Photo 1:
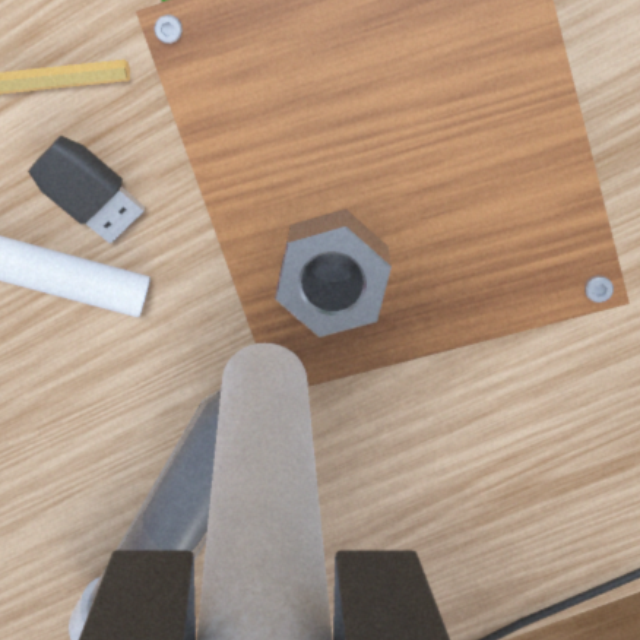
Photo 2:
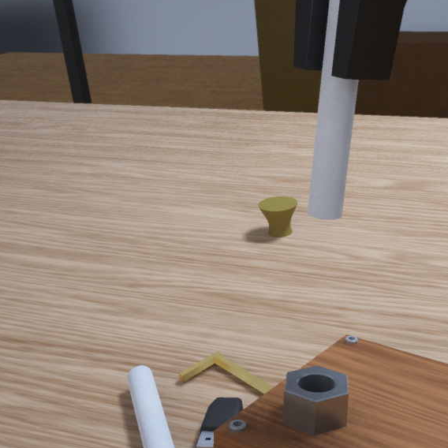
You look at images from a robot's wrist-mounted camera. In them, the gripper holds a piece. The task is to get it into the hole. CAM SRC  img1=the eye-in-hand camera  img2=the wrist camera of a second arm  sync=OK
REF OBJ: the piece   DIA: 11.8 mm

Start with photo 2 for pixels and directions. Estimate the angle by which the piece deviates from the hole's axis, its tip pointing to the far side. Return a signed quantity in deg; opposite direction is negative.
4
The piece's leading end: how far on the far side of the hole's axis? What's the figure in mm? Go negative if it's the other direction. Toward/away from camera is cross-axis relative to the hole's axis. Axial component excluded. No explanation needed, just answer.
11.5
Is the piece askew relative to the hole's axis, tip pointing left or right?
Left
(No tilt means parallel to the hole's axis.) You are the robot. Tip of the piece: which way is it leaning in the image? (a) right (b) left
b
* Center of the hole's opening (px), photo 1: (332, 283)
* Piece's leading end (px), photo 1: (264, 381)
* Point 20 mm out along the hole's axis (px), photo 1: (330, 324)
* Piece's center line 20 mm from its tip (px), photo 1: (264, 464)
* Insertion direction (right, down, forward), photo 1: [0.09, -0.26, 0.96]
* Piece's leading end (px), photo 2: (324, 214)
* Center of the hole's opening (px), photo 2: (316, 381)
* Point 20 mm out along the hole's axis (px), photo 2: (319, 327)
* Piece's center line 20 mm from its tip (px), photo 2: (331, 156)
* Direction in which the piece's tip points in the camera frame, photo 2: [-0.11, 0.95, 0.29]
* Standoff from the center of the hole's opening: 56.6 mm
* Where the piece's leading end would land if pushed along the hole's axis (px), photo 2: (317, 366)
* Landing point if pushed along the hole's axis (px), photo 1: (289, 247)
